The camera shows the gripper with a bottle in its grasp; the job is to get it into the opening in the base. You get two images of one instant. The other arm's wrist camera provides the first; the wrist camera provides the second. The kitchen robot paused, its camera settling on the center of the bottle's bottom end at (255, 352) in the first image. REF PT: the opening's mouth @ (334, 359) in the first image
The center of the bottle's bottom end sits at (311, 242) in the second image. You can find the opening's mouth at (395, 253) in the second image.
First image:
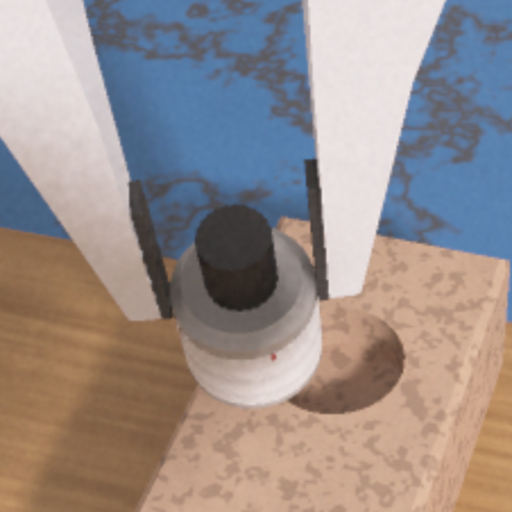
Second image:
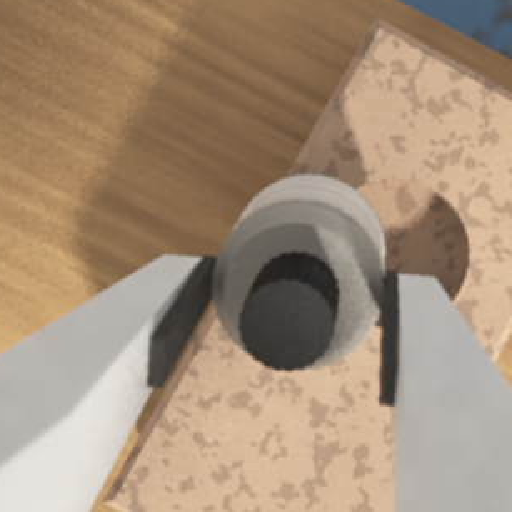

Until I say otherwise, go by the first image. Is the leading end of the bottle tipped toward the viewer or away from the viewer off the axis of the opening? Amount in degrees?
13 deg away
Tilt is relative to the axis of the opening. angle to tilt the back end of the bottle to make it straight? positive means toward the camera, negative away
-13°
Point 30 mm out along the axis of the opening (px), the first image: (325, 233)
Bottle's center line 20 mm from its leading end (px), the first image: (243, 292)
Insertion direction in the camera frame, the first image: [0.08, 0.62, 0.78]
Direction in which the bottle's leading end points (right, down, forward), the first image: [0.07, 0.44, 0.89]
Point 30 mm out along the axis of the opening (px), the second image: (404, 269)
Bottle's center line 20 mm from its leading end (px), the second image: (299, 283)
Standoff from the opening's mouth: 3 mm
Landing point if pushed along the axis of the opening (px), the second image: (312, 241)
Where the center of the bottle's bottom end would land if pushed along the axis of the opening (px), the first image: (256, 364)
